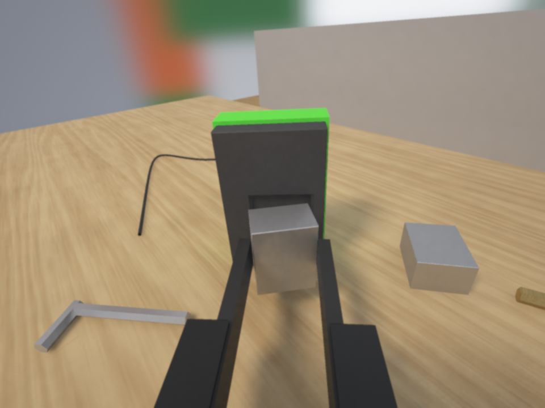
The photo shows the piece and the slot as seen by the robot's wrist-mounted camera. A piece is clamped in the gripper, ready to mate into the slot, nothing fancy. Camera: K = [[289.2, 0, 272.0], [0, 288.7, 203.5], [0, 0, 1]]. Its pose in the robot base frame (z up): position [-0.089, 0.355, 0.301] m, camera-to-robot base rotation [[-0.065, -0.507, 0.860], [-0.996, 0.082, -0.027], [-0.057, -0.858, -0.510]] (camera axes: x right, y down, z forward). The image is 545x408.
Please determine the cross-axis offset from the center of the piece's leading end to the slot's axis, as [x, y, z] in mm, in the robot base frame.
[-0.2, -1.2, -3.8]
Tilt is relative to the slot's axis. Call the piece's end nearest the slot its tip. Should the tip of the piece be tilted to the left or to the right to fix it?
The tip should be tilted to the right.
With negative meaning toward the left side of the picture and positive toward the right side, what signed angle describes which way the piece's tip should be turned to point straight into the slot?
+12.1°
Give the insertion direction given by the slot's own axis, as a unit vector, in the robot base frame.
[0.99, -0.13, 0.00]
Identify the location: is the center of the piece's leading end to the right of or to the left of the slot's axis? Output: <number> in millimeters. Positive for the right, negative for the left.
-1.6
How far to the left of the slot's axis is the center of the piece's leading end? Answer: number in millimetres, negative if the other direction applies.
+1.6
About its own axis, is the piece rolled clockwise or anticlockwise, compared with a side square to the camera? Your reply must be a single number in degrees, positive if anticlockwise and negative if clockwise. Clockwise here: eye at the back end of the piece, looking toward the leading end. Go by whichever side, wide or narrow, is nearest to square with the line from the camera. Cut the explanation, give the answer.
-10.2
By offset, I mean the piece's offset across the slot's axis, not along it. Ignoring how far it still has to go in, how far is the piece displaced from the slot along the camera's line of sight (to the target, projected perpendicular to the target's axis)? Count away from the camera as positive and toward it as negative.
-3.7 mm
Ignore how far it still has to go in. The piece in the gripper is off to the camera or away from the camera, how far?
To the camera, 3.7 mm.
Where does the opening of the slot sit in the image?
(282, 228)
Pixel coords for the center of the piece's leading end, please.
(279, 237)
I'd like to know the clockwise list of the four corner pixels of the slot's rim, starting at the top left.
(251, 197), (310, 196), (310, 255), (257, 255)
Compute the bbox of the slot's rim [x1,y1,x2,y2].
[251, 196, 310, 255]
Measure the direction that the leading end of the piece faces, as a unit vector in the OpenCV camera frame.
[-0.14, -0.51, 0.85]
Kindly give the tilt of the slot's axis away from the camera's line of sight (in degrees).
35.8
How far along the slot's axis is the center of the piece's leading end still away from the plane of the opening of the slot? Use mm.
14.7 mm
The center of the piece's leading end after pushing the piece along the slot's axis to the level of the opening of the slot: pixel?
(280, 223)
